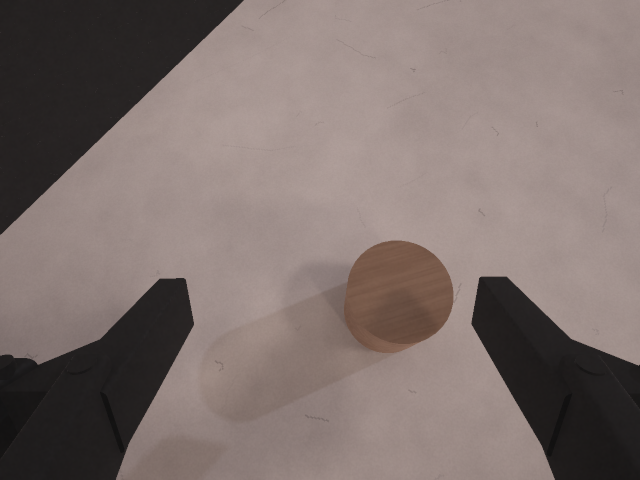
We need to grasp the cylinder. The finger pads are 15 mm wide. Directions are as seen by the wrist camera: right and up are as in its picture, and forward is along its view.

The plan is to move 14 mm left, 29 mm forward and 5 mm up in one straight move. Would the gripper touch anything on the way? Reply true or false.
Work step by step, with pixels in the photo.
Path of the gripper's tip: (331, 302) to (288, 272)
Height above the table: 58 mm to 33 mm
After 22 mm, a finger hits the cylinder at (438, 299).
Answer: true
